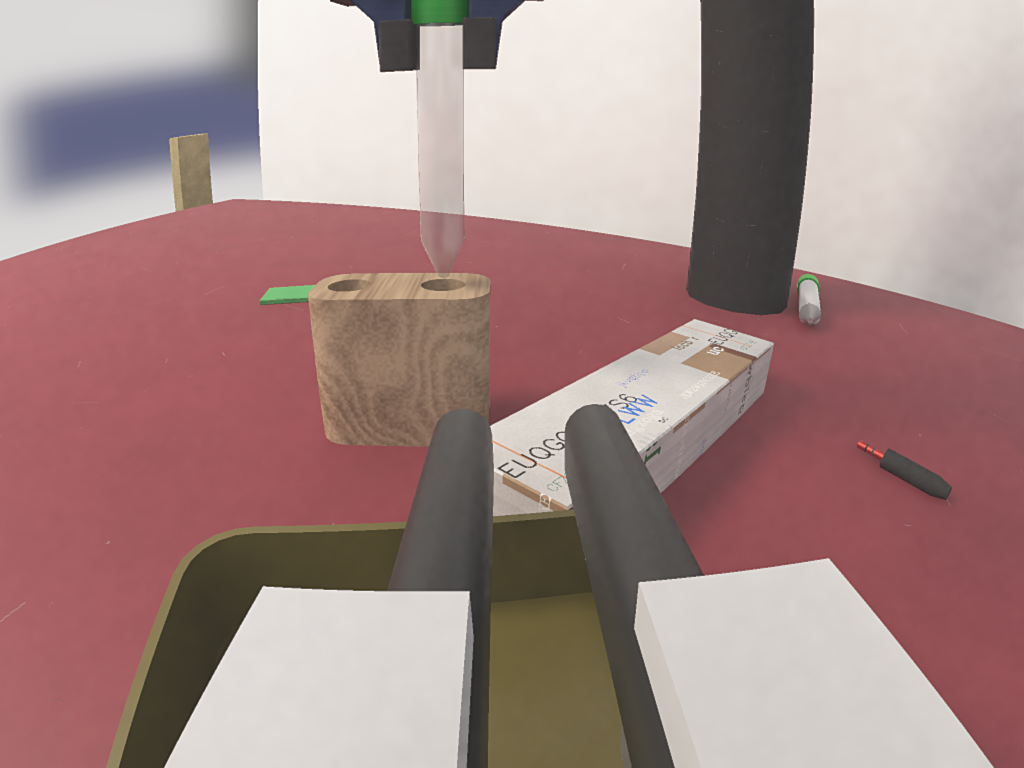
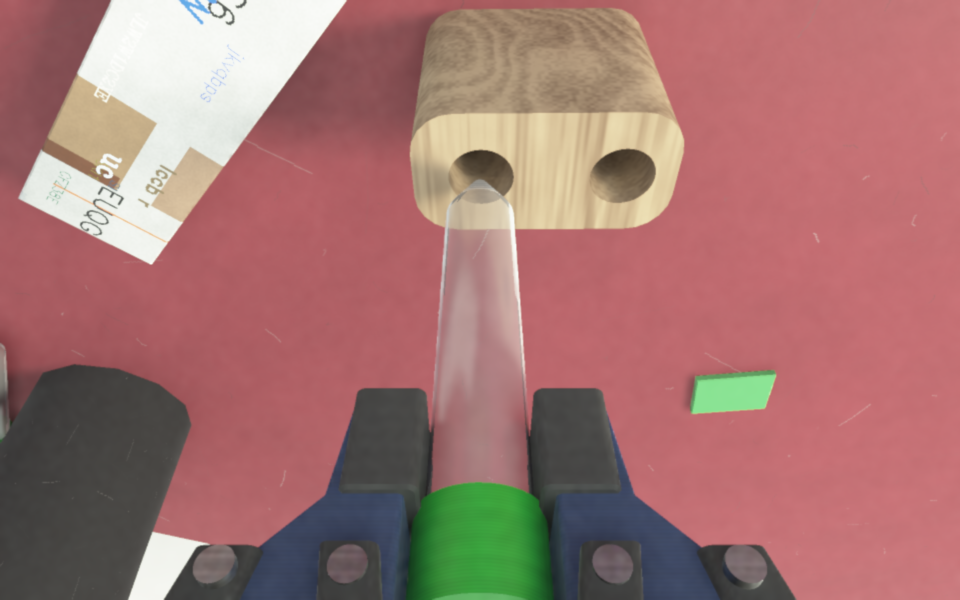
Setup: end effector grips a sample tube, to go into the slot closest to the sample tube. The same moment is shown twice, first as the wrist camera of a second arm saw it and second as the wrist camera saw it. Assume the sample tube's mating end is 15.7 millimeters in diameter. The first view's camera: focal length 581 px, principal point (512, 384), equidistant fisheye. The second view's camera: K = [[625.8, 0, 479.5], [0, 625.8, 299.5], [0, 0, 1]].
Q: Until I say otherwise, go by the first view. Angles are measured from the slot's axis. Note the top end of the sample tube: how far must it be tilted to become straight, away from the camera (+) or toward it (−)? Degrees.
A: 5.7°

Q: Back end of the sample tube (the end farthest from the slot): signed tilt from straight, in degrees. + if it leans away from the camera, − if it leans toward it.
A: -5.7°

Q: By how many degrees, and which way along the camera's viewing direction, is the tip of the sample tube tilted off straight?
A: 5.7° away from the camera
